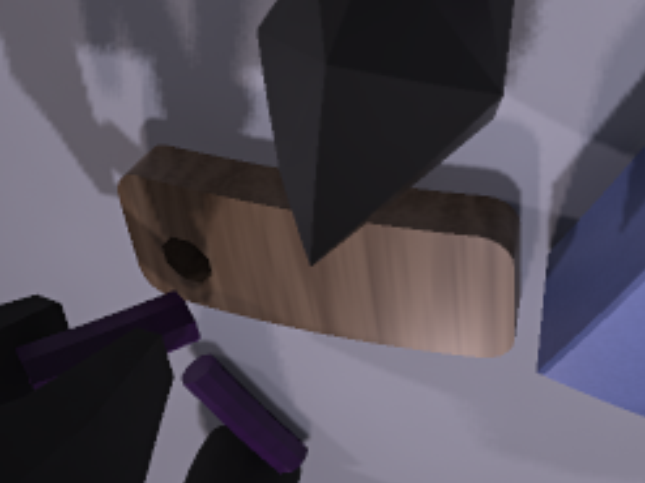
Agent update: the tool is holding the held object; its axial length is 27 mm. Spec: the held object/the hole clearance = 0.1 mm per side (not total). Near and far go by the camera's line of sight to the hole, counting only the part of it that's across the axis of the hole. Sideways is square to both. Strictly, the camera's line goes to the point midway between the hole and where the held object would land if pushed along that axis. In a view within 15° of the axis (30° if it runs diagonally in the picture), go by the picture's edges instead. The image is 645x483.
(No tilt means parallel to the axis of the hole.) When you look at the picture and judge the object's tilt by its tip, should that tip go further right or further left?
The tip should go further left.
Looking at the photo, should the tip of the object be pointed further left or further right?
It should be pointed further left.
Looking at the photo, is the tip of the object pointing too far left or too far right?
It's pointing too far right.
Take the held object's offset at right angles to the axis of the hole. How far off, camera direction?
5.7 mm too far from the camera.
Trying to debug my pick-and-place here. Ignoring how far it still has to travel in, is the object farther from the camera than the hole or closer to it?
Farther
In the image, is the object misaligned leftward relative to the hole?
No
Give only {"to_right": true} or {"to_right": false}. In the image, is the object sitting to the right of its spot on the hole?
{"to_right": true}
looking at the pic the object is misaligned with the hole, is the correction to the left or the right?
to the left
